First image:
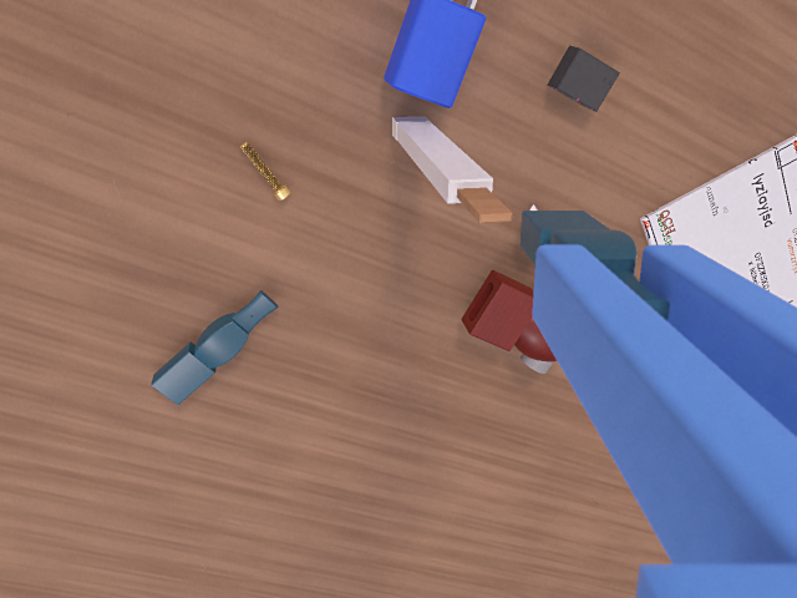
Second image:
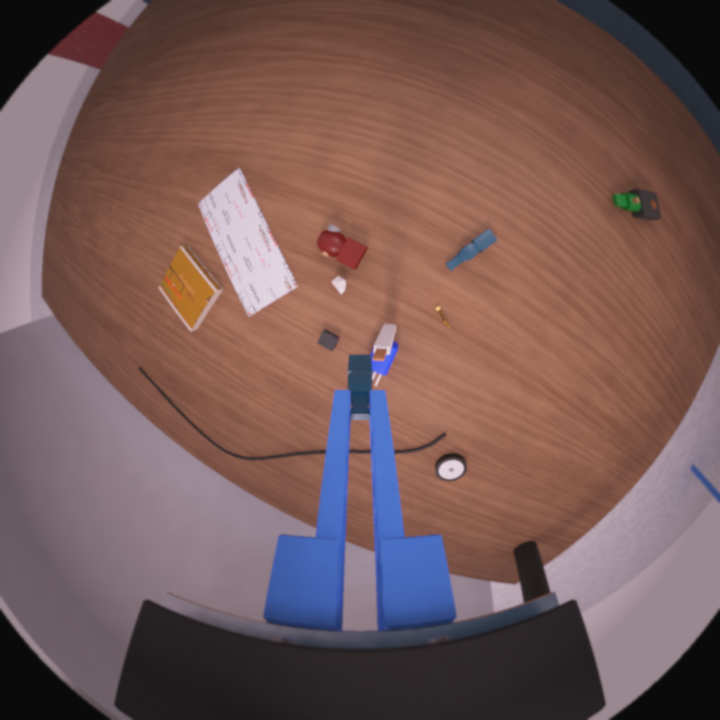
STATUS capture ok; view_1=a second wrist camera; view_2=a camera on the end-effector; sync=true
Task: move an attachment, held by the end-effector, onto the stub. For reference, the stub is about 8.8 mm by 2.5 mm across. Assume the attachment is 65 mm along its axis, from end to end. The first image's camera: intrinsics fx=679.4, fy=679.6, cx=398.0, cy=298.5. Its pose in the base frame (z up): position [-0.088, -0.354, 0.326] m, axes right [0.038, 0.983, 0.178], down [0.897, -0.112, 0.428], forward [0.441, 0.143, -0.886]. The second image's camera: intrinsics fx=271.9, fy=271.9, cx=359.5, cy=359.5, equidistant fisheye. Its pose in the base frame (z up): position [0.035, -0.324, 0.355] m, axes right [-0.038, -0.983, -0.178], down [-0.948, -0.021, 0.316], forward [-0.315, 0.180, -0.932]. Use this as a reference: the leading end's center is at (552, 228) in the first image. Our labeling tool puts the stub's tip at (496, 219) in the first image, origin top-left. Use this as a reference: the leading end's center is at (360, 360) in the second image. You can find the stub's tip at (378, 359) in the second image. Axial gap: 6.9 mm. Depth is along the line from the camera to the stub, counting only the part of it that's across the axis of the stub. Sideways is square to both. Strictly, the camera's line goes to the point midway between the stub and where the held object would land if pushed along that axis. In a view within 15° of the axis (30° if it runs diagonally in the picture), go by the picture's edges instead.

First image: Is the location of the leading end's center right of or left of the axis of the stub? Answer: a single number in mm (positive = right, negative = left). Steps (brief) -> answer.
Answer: Leading end at (552, 228), stub at (496, 219)
Gap along the axis ≈ 6.9 mm
Pushed straight on, it lands at (542, 220)
Its miss has a component of 45.6 px right
Scale that way ≈ 3.68 px/mm
Offset = 45.6 / 3.68 = 12.4 mm
=> 12.4
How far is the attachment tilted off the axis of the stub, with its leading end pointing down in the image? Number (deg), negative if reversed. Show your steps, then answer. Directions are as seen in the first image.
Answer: Leading end at (552, 228)
10 mm back along its center line: (561, 237)
If it were straight, that would be at (567, 243)
The difference has a component of 5.5 px up in the image
At about 3.95 px/mm, that's 5.5 / 3.95 = 1.4 mm
Its back end leans asin(1.4 / 10) = 8° that way, so its leading end points down in the image
=> 8
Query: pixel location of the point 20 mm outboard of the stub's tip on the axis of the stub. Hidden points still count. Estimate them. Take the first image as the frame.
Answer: (523, 247)
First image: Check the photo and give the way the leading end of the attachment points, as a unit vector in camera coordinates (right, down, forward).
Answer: [0.00, -0.31, 0.95]
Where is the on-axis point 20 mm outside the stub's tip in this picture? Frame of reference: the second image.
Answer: (374, 368)
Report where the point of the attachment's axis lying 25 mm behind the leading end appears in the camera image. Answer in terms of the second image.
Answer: (360, 378)
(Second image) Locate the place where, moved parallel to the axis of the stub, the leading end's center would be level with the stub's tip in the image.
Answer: (361, 357)
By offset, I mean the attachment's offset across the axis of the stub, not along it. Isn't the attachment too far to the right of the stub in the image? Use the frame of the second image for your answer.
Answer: No
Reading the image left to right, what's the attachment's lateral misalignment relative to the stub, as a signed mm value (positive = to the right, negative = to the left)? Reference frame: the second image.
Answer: -11.8 mm
